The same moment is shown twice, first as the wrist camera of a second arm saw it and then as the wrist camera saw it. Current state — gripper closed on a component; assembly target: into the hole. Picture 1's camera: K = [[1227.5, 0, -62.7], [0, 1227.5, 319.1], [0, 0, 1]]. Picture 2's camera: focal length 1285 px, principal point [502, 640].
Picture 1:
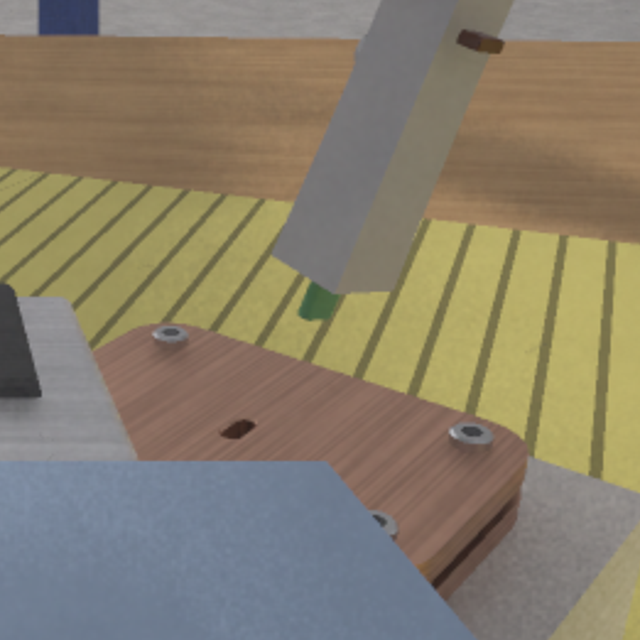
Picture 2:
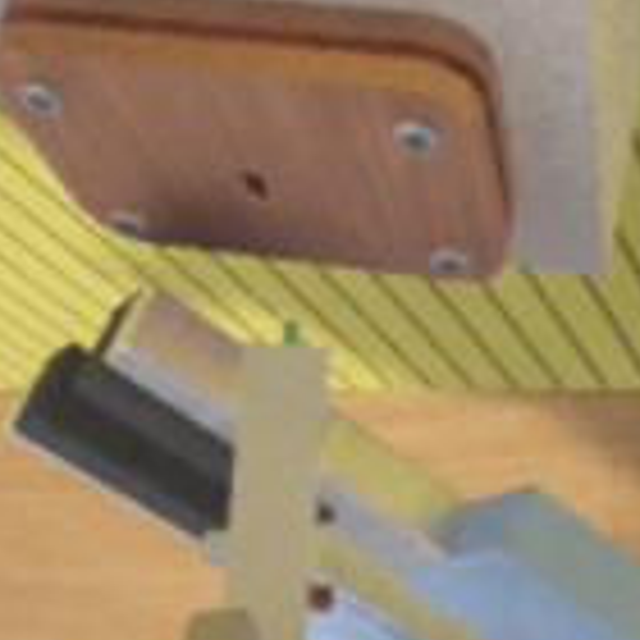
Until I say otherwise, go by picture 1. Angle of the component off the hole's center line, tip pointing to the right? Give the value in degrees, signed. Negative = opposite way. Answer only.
-16

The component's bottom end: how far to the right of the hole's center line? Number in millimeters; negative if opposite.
6.2

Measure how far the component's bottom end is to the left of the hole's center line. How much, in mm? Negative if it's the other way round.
-6.2

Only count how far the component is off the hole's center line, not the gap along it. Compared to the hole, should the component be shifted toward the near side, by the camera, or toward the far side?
Toward the far side, 3.5 mm.

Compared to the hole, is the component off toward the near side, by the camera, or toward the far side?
Toward the near side, 3.5 mm.

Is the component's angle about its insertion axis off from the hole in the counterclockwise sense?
No.

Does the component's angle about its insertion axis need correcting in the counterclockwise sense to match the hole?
Yes.
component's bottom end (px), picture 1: [313, 316]
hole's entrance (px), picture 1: [238, 427]
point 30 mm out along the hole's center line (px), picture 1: [258, 149]
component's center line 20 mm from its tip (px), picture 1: [397, 117]
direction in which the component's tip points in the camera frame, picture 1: [-0.24, 0.87, 0.42]
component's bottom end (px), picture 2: [290, 333]
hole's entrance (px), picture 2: [256, 188]
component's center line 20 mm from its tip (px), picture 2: [275, 512]
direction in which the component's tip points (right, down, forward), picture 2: [0.00, -0.91, 0.42]
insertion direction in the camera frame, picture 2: [0.19, -0.96, 0.22]
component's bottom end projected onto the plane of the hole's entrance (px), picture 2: [325, 197]
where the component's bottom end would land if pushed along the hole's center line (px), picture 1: [300, 451]

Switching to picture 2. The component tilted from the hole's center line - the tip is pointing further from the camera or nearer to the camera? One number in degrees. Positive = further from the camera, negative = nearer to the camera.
15

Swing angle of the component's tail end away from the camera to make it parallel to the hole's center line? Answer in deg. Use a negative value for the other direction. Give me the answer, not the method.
15

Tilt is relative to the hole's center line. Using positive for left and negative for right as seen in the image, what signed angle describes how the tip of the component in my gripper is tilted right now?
7°

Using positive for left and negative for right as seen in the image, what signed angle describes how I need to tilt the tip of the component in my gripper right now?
-7°
